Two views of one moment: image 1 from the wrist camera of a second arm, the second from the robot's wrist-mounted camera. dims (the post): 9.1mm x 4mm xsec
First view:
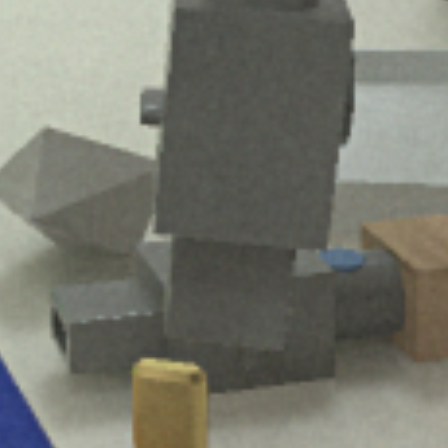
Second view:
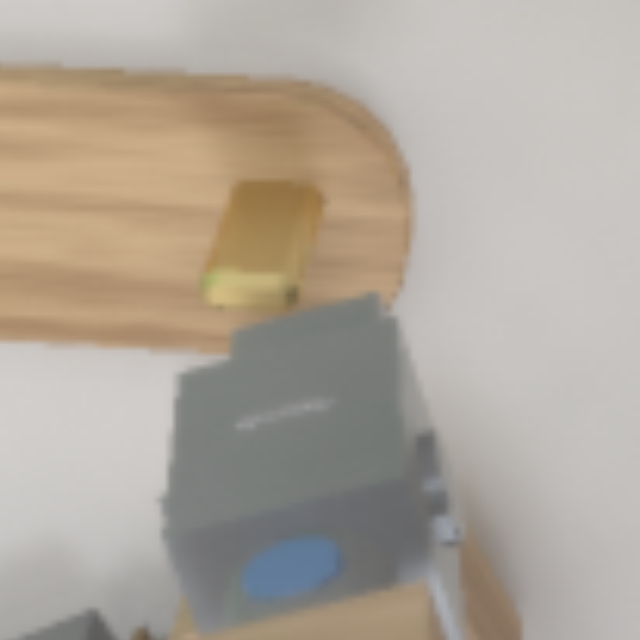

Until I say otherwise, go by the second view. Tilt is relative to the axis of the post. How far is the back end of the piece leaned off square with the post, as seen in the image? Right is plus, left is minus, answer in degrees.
7°
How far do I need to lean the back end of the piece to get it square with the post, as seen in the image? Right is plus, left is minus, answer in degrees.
-7°
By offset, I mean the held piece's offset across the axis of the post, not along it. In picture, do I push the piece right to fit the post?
No
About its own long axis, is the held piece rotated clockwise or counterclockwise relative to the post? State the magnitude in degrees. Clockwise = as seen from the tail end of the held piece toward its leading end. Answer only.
17 degrees counterclockwise
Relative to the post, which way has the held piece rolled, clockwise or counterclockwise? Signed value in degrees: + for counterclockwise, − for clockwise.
17
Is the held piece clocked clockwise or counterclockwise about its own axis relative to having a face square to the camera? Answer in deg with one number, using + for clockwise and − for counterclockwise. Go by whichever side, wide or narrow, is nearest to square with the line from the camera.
-17
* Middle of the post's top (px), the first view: (168, 365)
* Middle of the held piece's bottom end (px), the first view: (223, 328)
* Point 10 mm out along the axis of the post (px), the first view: (167, 285)
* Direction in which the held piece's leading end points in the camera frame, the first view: [-0.06, 0.97, 0.24]
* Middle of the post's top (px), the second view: (247, 297)
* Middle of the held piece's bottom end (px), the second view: (317, 350)
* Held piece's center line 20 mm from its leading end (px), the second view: (317, 466)
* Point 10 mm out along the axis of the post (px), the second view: (230, 349)
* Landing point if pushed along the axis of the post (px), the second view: (326, 316)
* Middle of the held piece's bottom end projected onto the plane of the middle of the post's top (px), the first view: (224, 379)
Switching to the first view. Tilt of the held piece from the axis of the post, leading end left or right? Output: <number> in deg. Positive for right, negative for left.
-6
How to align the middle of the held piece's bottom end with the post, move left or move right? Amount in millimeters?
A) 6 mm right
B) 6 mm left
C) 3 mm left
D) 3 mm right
B
